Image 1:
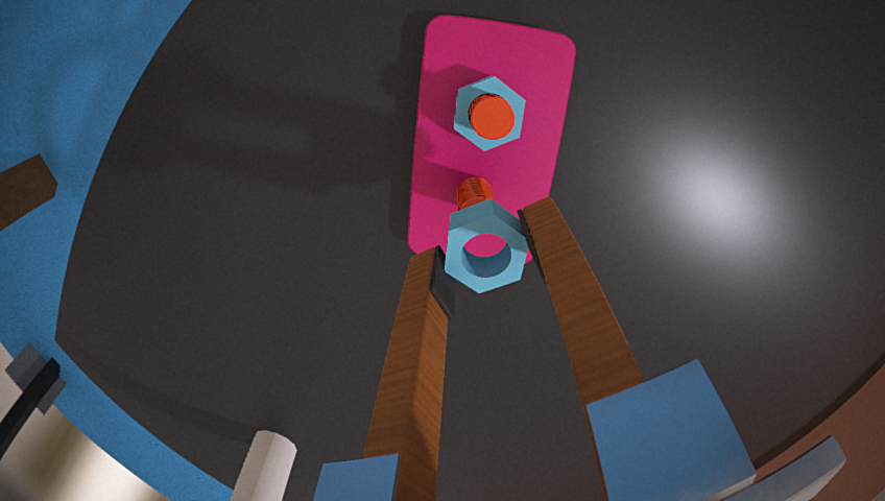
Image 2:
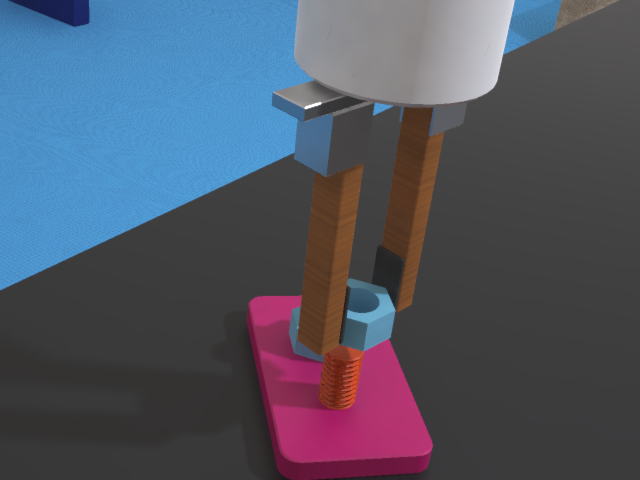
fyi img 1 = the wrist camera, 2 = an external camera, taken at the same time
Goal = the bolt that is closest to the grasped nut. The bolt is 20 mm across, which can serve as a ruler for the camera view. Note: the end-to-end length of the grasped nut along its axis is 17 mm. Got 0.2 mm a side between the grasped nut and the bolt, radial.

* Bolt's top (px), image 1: x=478, y=216
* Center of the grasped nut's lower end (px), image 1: x=484, y=236
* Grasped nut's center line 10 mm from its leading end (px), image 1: x=485, y=247
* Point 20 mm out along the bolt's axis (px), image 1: x=481, y=235
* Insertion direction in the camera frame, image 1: [0.02, -0.48, 0.87]
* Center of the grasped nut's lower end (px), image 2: x=354, y=327
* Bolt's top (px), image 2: x=344, y=348
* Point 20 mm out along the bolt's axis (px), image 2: x=350, y=316
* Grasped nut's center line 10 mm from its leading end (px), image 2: x=357, y=311
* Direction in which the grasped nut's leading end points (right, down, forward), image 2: [-0.10, 0.84, 0.53]
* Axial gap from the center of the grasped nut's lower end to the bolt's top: 15.0 mm
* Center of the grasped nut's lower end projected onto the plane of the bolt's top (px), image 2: x=350, y=351
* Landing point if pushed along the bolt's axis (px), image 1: x=481, y=223

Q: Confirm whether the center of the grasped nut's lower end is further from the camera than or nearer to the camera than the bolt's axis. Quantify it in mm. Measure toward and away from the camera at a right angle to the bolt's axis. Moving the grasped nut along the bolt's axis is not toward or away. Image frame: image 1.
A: Further, 3.5 mm
